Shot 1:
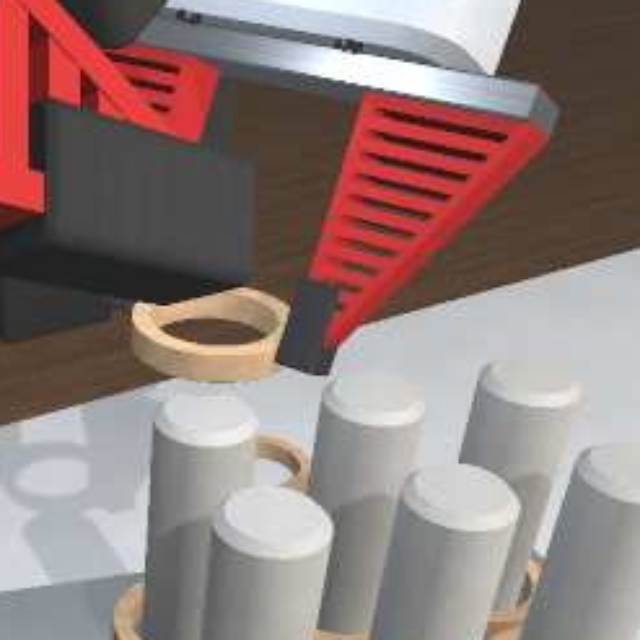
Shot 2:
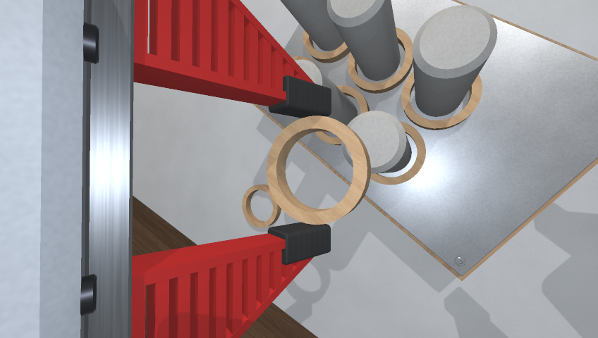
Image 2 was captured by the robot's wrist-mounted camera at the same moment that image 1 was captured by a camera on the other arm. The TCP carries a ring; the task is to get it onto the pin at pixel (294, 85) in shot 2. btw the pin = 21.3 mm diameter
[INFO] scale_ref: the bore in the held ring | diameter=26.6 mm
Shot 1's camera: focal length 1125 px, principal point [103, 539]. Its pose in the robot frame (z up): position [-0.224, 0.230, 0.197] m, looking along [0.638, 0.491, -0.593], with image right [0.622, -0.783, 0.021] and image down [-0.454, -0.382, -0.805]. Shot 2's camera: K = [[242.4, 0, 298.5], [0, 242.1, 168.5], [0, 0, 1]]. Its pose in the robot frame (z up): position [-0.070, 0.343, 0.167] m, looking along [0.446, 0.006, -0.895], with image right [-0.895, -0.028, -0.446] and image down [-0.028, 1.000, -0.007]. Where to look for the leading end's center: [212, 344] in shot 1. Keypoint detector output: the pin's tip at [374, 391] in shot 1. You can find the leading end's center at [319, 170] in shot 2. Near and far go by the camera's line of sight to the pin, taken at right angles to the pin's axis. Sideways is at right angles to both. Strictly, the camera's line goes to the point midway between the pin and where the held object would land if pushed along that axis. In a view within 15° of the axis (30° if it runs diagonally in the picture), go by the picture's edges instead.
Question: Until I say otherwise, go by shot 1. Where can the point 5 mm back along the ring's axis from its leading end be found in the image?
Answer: [214, 323]
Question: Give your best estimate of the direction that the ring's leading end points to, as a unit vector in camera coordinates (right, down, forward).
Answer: [-0.02, 0.81, 0.59]
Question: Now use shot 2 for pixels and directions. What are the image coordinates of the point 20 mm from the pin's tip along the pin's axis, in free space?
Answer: [264, 65]
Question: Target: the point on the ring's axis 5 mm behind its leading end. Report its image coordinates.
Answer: [313, 170]
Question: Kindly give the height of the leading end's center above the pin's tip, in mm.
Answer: 5.2 mm
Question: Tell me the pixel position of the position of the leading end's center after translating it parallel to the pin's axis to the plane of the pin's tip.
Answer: [324, 170]
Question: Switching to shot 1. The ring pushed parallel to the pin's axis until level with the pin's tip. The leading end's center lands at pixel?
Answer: [210, 367]
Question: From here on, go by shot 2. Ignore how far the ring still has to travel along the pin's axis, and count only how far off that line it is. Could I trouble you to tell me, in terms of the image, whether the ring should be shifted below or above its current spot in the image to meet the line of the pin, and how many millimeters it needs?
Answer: Above, 24.7 mm
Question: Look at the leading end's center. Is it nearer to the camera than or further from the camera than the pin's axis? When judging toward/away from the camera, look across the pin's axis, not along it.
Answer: Nearer
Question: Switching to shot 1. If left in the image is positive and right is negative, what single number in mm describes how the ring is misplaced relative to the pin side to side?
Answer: +34.7 mm
